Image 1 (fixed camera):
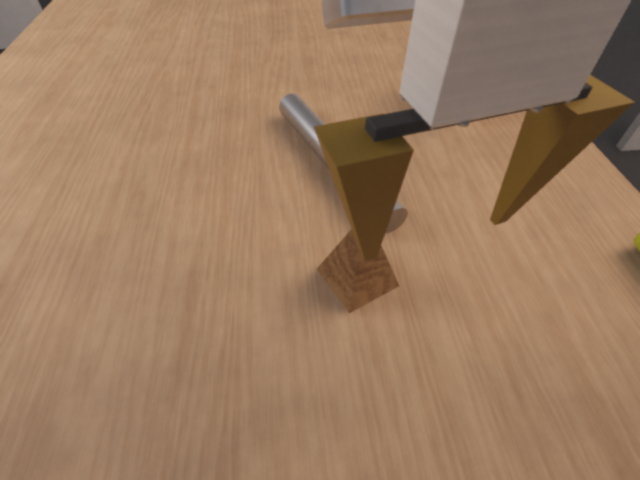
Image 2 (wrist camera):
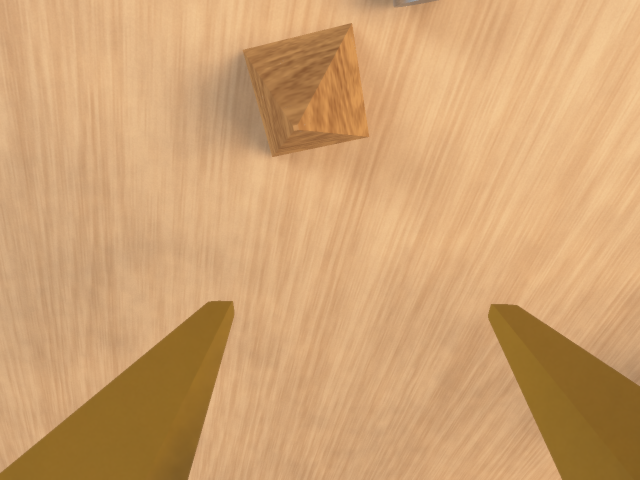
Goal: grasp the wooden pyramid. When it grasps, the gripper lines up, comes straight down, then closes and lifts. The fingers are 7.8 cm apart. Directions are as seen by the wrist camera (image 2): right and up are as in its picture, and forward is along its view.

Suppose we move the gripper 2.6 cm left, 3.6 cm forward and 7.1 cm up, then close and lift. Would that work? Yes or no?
Yes

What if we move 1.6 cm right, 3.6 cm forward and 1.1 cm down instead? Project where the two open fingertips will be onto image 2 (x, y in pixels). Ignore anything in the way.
(292, 318) and (486, 320)

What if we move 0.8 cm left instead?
(208, 307) and (463, 310)

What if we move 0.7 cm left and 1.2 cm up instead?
(212, 267) and (467, 269)
